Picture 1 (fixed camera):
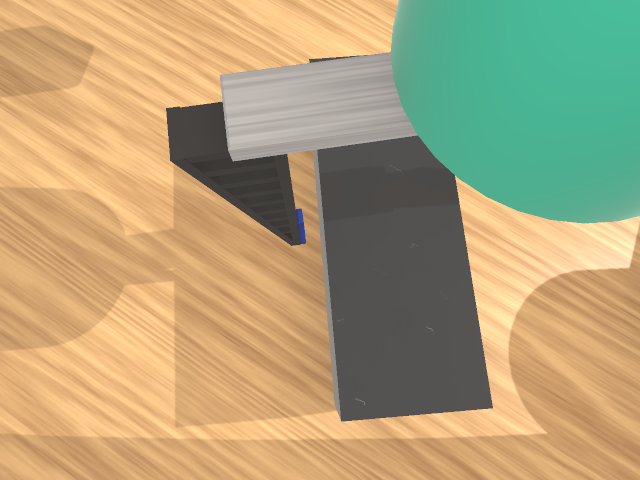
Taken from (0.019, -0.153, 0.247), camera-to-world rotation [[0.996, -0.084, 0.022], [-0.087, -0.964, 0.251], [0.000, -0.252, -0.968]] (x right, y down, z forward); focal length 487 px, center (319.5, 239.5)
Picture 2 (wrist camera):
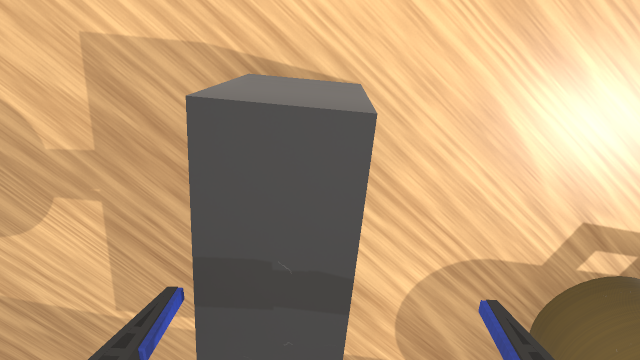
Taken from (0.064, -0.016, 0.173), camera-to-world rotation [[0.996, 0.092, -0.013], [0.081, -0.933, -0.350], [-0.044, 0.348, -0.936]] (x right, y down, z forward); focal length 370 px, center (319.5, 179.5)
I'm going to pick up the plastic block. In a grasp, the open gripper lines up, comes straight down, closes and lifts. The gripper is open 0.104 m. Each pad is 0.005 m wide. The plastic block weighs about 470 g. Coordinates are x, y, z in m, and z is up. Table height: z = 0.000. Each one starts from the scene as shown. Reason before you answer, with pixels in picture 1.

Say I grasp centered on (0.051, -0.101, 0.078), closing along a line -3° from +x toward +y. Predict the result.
Open fingertips: (250, 215) and (537, 207)
Their height above the table: 0.078 m
Way in: clear.
Between the pads: nothing. They close 0.004 m short of it.
Answer: The fingers miss it, and close on air.

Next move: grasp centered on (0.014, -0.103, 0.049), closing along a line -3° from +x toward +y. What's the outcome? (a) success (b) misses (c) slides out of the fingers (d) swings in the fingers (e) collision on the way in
Open fingertips: (172, 247) and (421, 241)
Their height above the table: 0.049 m
Way in: a finger hits the plastic block at (438, 218).
Answer: e

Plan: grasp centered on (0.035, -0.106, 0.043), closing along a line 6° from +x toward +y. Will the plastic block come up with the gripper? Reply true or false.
Open fingertips: (226, 273) and (464, 229)
Their height above the table: 0.043 m
Way in: clear.
The fingers overlap it by 0.031 m from their tips.
Width at the pads: 0.051 m
Once gripped, the pads press on it about 5° from head-on.
Weight: about 470 g
Center of mass: (380, 242), 0.003 m horizontally from the middle of where it's gripped
The pads can hold that.
Answer: true

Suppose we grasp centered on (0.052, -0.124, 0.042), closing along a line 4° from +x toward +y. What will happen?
Open fingertips: (268, 307) and (510, 270)
Their height above the table: 0.042 m
Way in: clear.
The fingers overlap it by 0.032 m from their tips.
Width at the pads: 0.051 m
Once gripped, the pads press on it head-on.
Weight: about 470 g
Center of mass: (380, 242), 0.022 m horizontally from the middle of where it's gripped
The pads can hold that.
Answer: It's held firmly, and lifts cleanly.
